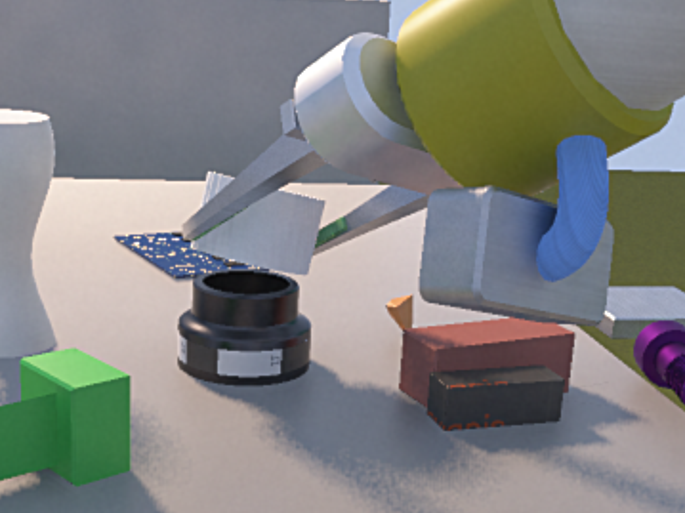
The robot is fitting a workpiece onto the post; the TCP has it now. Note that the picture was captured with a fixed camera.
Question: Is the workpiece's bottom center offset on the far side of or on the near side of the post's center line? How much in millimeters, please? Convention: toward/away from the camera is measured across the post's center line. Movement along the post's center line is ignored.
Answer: Can't tell exactly from this view: somewhere between 2.0 mm to the near side and 10.0 mm to the far side. I'd look again from closer, or from another side.
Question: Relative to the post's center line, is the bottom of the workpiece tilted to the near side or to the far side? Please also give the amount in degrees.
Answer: Near side, 10°
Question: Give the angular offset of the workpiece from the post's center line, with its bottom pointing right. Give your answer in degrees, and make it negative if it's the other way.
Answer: -11
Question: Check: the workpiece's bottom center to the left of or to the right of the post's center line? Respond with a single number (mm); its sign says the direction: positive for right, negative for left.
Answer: 1.0
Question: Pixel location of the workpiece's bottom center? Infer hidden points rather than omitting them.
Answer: (249, 260)
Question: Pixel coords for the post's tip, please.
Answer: (246, 282)
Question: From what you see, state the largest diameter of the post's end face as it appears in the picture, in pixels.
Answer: 102 px
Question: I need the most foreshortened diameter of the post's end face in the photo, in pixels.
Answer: 27 px
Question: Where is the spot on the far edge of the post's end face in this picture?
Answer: (246, 269)
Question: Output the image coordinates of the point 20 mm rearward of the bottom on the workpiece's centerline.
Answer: (261, 210)
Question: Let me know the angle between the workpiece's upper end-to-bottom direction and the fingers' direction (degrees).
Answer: 57°
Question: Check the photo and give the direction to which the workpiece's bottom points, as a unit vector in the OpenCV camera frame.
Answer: [-0.24, 0.96, 0.11]
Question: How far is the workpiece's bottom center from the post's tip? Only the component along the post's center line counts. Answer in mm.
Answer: 8.9 mm
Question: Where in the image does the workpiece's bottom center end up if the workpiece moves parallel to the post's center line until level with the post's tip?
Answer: (248, 282)
